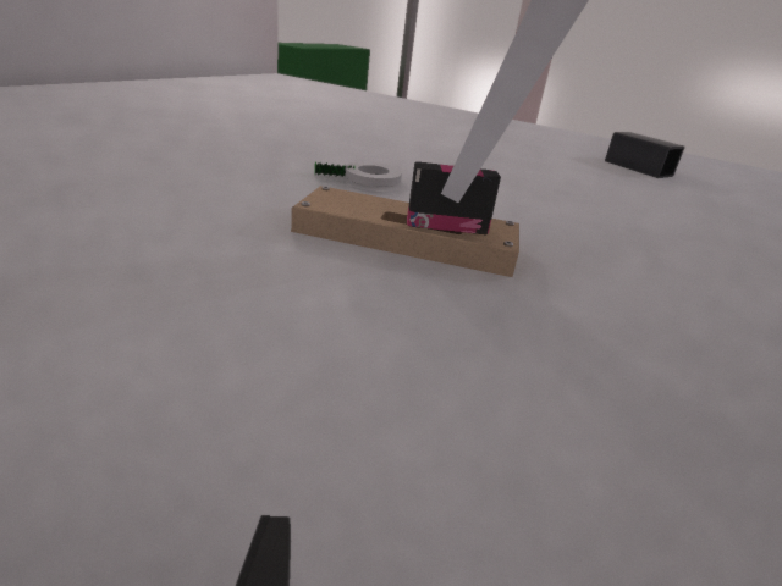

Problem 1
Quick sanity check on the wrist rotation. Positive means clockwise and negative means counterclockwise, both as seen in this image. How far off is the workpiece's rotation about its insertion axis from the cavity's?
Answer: -13°

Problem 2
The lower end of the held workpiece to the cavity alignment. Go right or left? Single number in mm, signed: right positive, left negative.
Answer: -13.0

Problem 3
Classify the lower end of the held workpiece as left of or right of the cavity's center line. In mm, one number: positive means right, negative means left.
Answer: 13.0

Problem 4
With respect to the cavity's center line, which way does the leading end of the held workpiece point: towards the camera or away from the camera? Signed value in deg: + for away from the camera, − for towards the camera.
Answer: 0

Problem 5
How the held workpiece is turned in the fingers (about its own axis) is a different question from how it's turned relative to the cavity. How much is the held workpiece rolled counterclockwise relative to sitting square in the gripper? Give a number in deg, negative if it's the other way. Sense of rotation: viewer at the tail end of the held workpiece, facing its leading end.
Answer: 13

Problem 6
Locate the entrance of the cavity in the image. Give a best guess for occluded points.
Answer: [422, 222]

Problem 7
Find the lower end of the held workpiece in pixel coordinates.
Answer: [447, 226]

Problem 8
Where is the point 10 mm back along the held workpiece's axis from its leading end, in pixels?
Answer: [450, 208]

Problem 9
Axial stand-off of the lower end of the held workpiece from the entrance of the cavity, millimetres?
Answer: 0.2 mm

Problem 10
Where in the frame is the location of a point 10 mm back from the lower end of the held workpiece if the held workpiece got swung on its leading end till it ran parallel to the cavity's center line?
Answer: [450, 208]

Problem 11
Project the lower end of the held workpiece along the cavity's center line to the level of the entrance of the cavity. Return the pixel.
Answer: [447, 226]

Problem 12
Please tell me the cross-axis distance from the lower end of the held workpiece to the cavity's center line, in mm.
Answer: 13.0 mm
